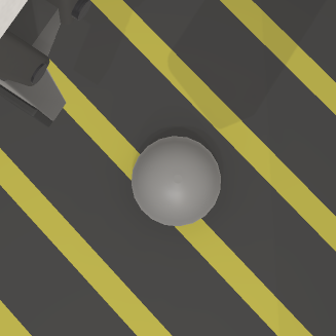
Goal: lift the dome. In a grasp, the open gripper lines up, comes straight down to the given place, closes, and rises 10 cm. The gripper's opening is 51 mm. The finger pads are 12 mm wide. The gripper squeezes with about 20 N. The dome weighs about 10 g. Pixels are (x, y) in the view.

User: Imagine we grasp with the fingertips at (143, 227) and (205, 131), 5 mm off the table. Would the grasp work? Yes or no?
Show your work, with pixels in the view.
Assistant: Way in: clear.
The fingers overlap it by 15 mm from their tips.
Width at the pads: 38 mm
Once gripped, the pads press on it about 15° from head-on.
Weight: about 10 g
Center of mass: (176, 180), 1 mm horizontally from the middle of where it's gripped
The pads can hold that.
Answer: Yes
